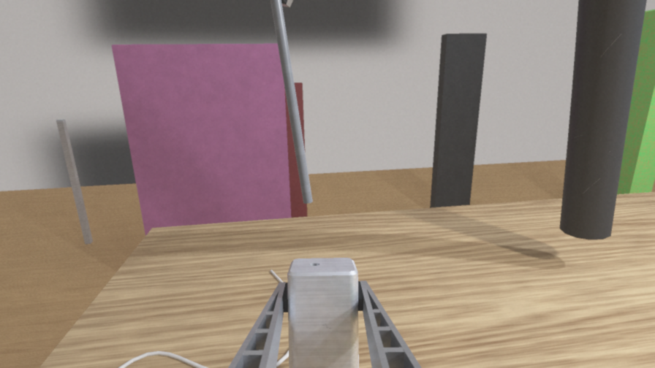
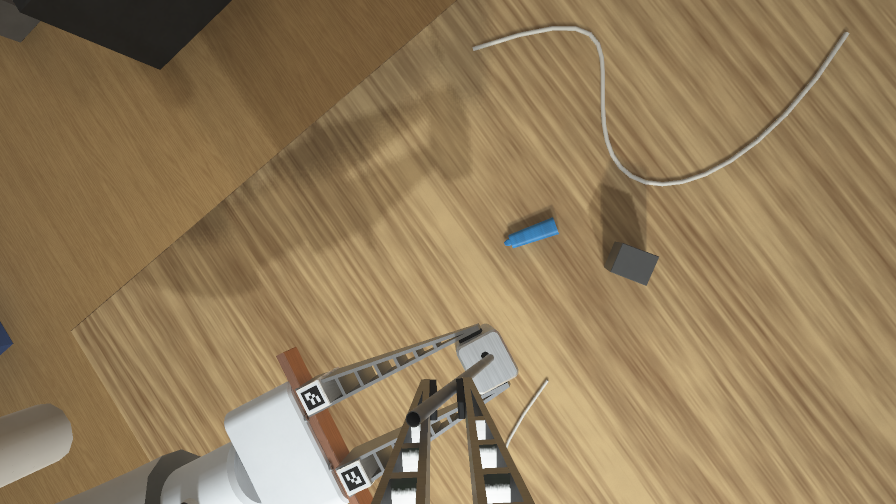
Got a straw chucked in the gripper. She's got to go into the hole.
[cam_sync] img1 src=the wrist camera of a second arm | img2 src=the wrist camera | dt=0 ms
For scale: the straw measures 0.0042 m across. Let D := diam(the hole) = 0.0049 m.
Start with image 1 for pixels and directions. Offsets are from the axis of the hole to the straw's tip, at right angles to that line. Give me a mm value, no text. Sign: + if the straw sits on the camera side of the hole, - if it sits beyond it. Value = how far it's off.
-1

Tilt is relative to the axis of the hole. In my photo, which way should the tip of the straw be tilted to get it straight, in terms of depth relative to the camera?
Toward the camera

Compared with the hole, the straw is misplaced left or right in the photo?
Left

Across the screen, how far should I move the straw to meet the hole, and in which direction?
3 mm to the right

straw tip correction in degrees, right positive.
-7.8

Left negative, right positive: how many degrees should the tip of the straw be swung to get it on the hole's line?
-7.8°

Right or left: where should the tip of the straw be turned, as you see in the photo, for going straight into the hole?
left
